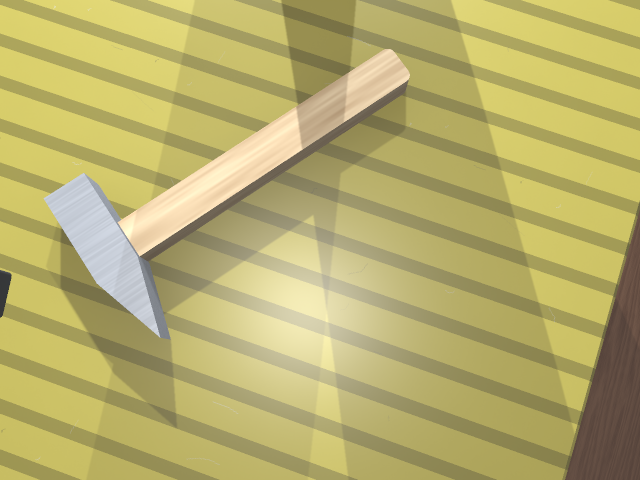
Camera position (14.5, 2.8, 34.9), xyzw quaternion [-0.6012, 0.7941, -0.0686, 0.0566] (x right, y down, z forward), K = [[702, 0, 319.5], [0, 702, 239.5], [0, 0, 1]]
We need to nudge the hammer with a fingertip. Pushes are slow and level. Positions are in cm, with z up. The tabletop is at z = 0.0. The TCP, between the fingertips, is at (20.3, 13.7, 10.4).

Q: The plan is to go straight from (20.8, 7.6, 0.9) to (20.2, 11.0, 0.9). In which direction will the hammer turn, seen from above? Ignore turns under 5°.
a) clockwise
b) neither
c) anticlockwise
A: a
